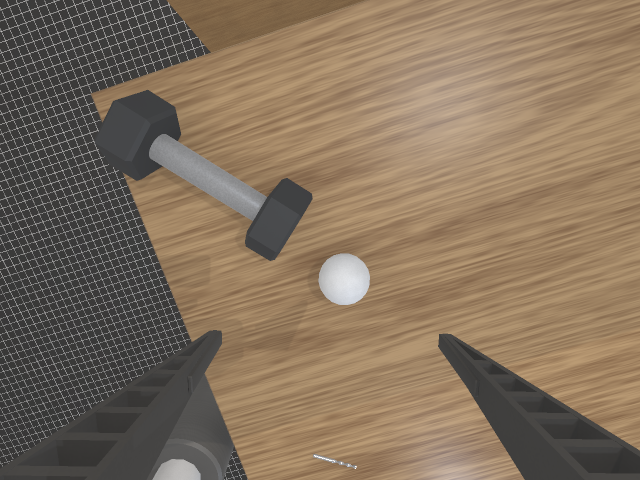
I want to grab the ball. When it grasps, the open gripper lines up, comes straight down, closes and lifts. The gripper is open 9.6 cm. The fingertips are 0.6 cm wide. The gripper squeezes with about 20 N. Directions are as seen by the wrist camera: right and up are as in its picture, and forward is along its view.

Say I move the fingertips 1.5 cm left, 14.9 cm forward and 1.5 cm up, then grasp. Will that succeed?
No.

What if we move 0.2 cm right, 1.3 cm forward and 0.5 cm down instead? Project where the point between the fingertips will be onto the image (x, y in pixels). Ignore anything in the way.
(334, 341)

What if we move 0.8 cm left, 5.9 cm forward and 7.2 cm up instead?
(315, 194)
